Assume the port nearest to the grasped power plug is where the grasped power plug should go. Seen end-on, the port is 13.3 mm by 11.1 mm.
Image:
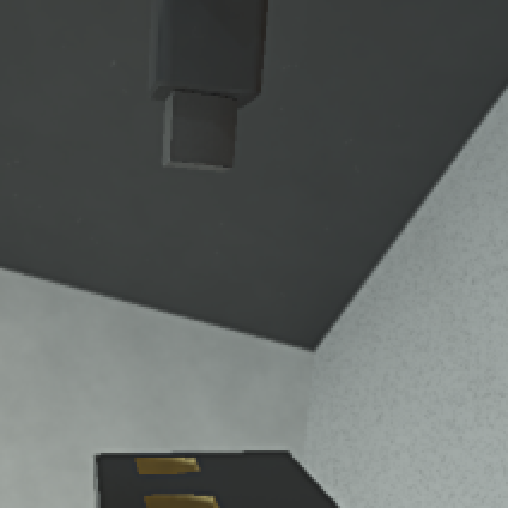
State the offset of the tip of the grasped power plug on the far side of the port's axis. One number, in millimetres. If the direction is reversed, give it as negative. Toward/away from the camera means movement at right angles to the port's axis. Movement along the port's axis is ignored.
0.4

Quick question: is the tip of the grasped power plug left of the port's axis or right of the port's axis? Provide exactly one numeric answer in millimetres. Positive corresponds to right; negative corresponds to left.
5.4

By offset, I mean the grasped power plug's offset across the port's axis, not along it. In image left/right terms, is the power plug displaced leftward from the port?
No
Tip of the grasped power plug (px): [197, 166]
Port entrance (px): [167, 465]
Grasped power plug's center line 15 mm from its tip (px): [204, 64]
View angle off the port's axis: 77°
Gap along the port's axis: 49.9 mm
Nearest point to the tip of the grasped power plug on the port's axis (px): [164, 165]
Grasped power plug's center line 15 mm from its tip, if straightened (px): [197, 63]
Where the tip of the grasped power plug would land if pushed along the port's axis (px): [196, 464]
